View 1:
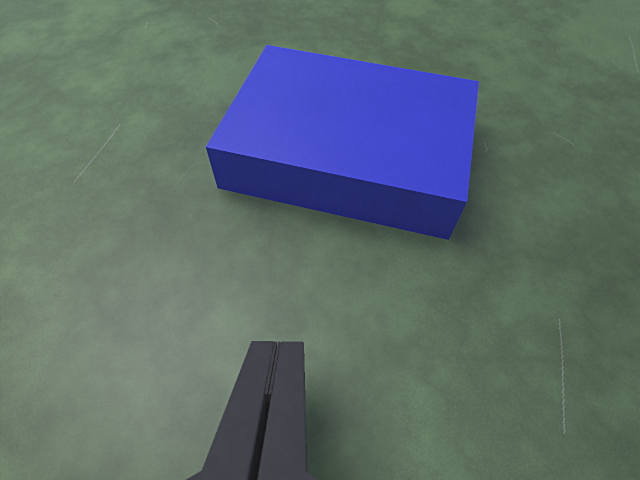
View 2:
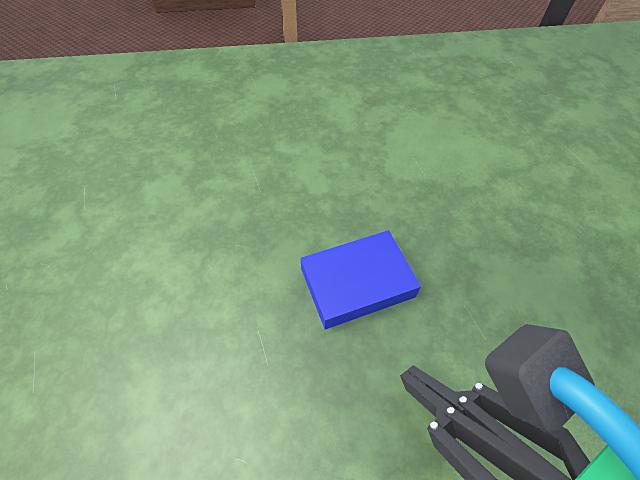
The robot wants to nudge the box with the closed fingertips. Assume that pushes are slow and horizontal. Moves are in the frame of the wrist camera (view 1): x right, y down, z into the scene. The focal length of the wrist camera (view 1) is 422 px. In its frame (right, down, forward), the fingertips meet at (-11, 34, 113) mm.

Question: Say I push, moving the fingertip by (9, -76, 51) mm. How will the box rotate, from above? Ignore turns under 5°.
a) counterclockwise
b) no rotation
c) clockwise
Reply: c
